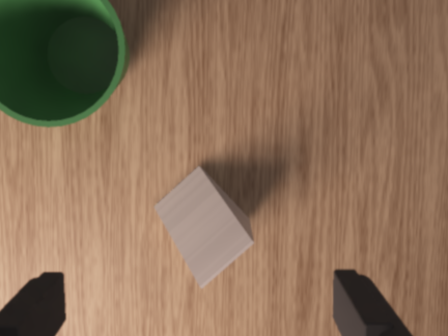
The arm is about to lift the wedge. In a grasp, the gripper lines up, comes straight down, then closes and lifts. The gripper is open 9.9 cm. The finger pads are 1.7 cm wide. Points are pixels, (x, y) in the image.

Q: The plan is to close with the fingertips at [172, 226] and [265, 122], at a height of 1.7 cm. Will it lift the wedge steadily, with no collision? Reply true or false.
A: false
